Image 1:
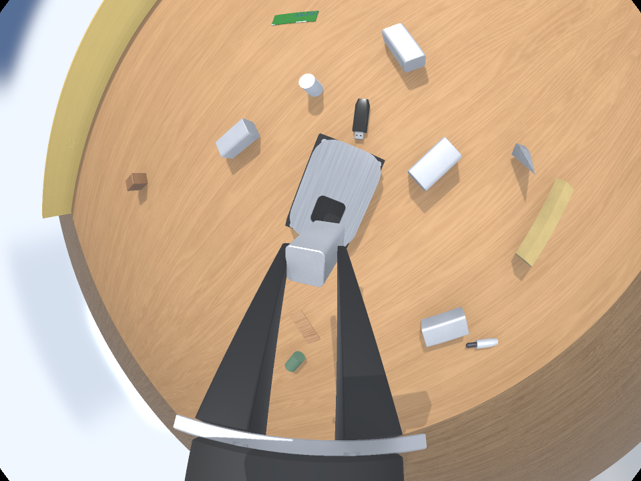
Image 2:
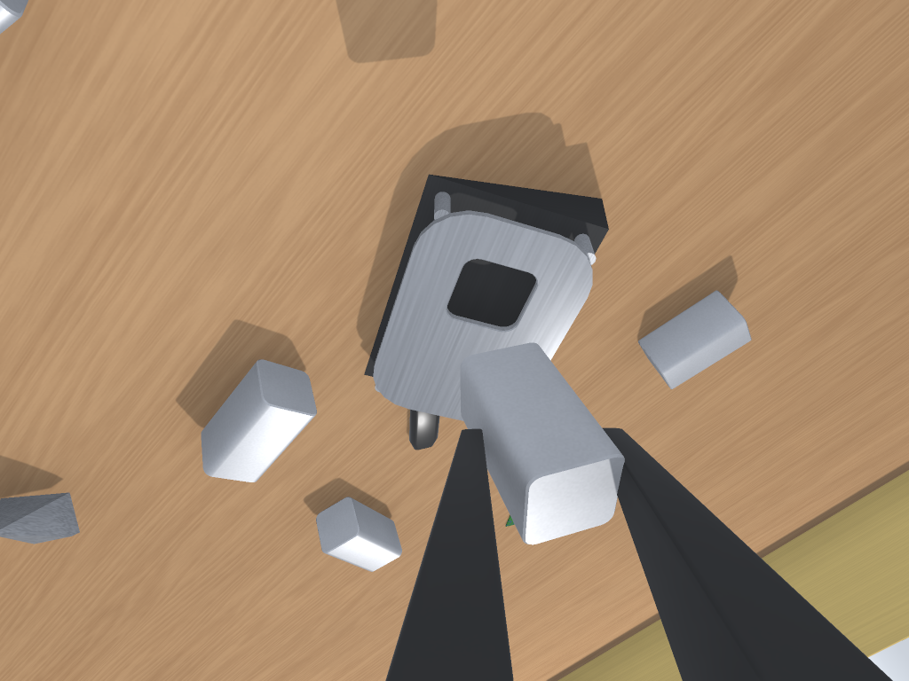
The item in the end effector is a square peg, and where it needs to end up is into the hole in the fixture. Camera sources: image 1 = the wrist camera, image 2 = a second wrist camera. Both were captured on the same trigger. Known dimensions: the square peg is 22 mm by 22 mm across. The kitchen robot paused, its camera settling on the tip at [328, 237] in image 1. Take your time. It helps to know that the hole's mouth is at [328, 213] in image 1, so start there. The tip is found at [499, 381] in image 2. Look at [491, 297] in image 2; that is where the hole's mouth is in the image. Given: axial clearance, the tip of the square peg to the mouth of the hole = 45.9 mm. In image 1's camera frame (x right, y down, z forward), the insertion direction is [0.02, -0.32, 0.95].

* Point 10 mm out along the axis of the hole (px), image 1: [328, 215]
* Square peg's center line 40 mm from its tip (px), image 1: [305, 265]
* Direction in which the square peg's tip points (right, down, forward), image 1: [0.33, -0.38, 0.86]
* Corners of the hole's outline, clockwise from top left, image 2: [467, 256], [541, 276], [512, 334], [443, 316]
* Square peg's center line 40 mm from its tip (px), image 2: [569, 494]
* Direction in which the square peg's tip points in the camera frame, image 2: [-0.30, -0.54, 0.78]
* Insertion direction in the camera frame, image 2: [0.00, -0.65, 0.76]
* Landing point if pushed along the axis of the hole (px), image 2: [490, 281]
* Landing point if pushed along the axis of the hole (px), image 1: [328, 220]

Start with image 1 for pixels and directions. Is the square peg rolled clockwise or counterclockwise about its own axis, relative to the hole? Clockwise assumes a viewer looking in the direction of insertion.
Counterclockwise

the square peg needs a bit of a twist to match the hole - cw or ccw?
cw

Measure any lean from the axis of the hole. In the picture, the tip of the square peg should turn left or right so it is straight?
left

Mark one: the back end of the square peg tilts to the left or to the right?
left

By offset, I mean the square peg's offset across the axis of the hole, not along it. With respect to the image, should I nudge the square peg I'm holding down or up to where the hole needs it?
up

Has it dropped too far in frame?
Yes

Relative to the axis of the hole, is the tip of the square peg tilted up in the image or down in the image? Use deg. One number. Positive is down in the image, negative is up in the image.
-5

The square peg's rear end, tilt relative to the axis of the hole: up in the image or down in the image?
Down

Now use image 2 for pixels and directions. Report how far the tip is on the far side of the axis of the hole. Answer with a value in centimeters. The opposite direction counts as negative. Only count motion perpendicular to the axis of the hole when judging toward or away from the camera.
-0.63

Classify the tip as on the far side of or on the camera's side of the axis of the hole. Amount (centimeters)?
Camera's side, 0.63 cm
